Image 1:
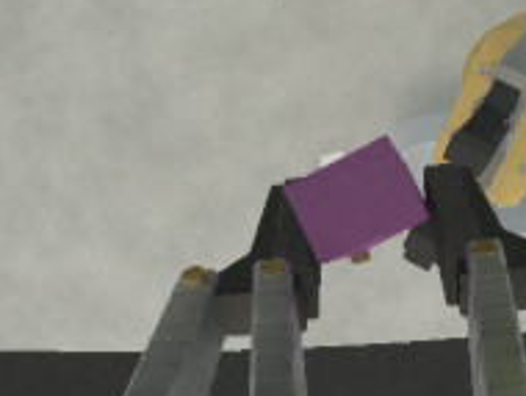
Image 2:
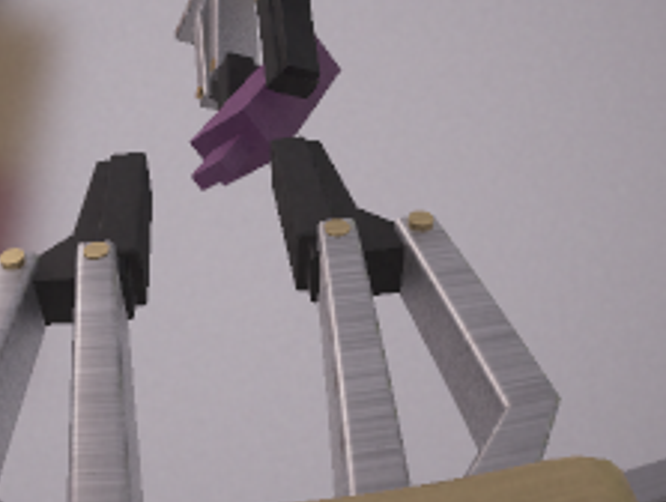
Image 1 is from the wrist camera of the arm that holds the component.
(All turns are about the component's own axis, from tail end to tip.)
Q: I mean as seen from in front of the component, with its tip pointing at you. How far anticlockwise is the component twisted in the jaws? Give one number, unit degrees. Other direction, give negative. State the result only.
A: -21

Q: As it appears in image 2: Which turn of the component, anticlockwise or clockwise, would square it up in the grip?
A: anticlockwise

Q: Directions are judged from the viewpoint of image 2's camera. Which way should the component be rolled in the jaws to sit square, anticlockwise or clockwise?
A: anticlockwise
